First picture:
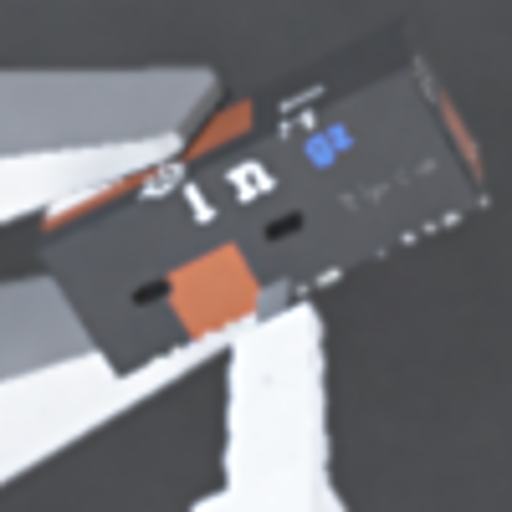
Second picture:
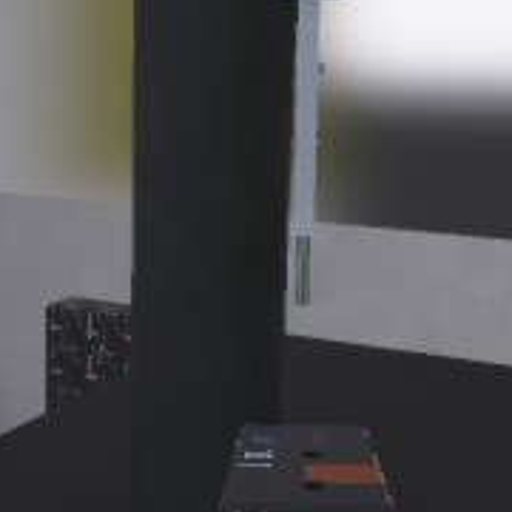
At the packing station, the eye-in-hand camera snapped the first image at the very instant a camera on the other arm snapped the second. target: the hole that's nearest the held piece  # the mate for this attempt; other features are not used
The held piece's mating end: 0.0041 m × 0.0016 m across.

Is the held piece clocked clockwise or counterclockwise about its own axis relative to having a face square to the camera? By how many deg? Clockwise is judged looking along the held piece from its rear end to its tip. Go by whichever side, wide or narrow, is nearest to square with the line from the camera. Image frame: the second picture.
Can't tell exactly from this view: probably between 10.0 degrees clockwise and 28.0 degrees counterclockwise. A closer look or another angle would help.
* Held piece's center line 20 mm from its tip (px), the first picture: (276, 401)
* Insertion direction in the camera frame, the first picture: [0.01, -0.28, 0.96]
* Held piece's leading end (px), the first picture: (276, 290)
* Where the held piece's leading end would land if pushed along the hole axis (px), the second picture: (298, 454)

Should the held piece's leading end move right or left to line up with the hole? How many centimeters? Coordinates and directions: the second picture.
0.16 cm right

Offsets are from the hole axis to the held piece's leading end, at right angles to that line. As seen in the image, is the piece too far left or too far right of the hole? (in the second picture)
Too far left
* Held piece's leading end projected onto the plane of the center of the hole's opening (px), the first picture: (277, 214)
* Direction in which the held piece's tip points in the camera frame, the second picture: [-0.03, 0.99, -0.14]
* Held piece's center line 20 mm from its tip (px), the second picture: (306, 134)

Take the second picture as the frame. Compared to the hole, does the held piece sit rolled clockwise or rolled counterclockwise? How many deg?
Hard to tell from this view: probably between 24.0 degrees clockwise and 7.0 degrees counterclockwise. A closer look or another angle would help.
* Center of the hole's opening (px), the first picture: (284, 227)
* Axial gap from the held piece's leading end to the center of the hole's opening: 1.69 cm
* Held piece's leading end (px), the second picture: (301, 304)
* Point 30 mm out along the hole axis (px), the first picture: (285, 373)
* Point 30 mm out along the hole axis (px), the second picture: (316, 193)
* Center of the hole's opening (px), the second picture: (312, 454)
